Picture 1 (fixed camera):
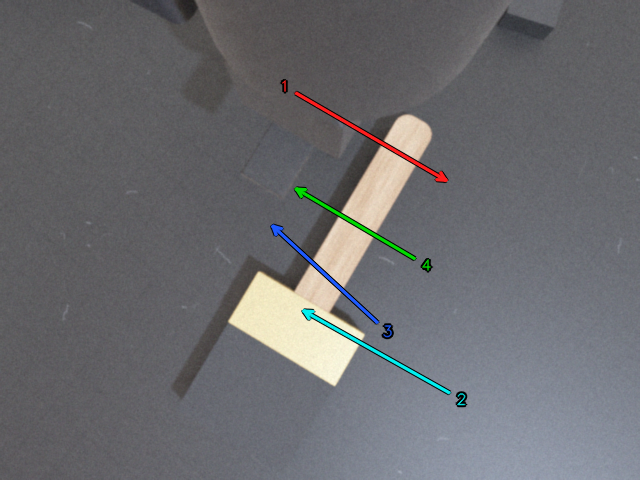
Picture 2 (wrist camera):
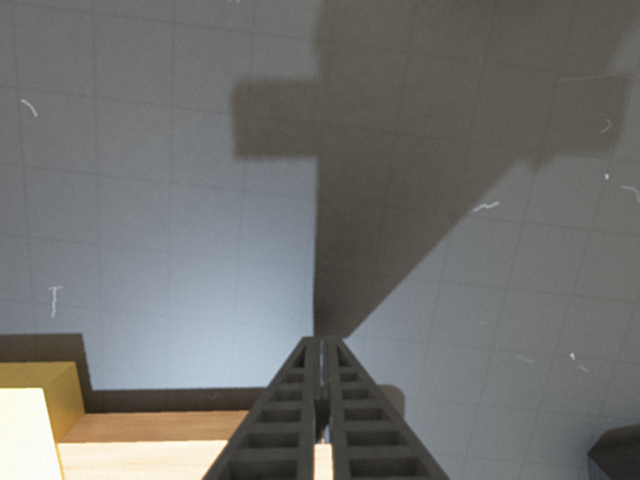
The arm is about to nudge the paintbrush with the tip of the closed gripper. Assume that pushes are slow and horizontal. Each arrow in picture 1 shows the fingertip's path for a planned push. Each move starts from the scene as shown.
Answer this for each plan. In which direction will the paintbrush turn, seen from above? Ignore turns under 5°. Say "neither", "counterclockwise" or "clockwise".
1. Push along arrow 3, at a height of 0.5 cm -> counterclockwise
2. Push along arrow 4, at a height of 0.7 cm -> counterclockwise
